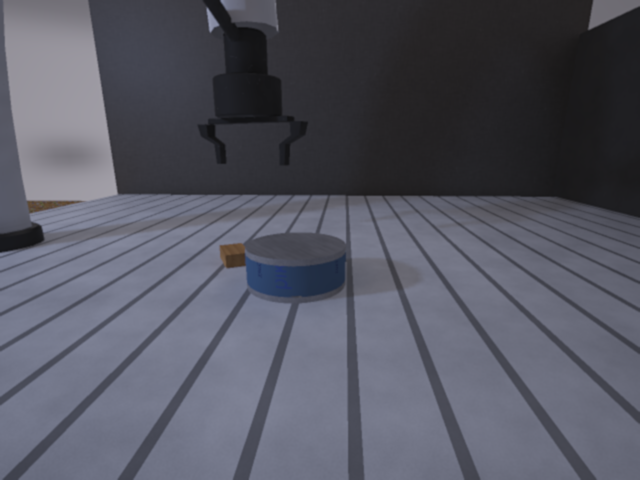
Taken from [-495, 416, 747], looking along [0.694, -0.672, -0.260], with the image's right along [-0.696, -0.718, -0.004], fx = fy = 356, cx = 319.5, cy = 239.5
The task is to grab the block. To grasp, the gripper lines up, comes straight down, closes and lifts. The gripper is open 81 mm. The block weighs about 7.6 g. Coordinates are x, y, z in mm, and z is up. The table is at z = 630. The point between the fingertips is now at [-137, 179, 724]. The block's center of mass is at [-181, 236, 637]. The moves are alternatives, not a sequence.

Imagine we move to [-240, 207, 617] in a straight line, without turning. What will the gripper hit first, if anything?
The can

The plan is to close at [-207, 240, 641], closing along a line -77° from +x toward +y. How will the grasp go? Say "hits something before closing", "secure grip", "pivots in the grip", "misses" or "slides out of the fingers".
slides out of the fingers

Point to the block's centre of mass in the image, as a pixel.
[234, 255]

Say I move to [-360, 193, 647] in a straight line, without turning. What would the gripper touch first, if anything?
The can

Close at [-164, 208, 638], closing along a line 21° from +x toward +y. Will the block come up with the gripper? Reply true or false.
false

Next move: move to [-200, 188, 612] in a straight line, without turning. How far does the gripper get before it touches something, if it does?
About 110 mm
